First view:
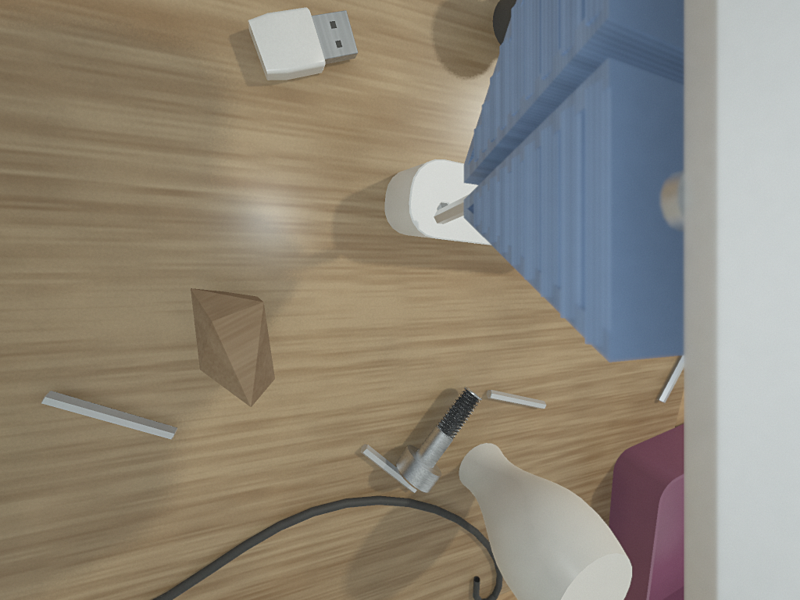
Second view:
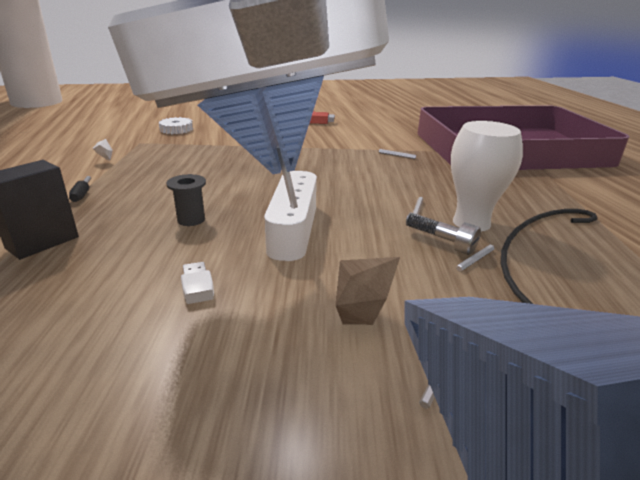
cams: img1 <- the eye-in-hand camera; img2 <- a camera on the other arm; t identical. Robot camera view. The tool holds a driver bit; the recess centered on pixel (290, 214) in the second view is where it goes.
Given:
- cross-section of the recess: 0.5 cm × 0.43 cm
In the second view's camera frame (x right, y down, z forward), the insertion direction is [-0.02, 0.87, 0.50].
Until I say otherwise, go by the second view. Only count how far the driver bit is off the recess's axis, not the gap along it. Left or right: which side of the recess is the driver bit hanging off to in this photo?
right
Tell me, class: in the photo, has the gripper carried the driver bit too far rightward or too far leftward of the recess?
It has carried it too far rightward.
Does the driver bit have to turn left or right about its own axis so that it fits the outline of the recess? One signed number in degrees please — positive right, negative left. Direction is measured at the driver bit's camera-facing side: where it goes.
-2
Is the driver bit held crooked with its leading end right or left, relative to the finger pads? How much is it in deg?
0°
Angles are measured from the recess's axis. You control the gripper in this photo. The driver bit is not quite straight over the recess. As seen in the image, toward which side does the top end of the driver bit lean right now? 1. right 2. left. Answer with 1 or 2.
2
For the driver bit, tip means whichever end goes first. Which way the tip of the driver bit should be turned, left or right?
It should be turned to the left.
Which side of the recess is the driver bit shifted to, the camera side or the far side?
The camera side, 5.1 mm.
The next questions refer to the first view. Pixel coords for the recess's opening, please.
(443, 209)
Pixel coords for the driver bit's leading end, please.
(439, 217)
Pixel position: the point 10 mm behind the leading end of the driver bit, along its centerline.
(456, 209)
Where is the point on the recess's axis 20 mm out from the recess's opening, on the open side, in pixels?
(477, 207)
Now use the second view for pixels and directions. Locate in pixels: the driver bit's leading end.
(294, 207)
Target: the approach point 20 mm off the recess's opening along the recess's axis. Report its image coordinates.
(290, 183)
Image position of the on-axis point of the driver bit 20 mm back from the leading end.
(287, 176)
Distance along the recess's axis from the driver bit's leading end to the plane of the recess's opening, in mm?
7.1 mm
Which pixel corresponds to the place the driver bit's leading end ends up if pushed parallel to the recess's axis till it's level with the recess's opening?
(294, 218)
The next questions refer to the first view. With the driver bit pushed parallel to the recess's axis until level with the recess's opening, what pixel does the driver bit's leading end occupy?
(429, 217)
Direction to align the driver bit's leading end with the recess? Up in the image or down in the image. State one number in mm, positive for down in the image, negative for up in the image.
-2.5
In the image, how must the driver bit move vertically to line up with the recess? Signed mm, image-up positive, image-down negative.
+2.5 mm
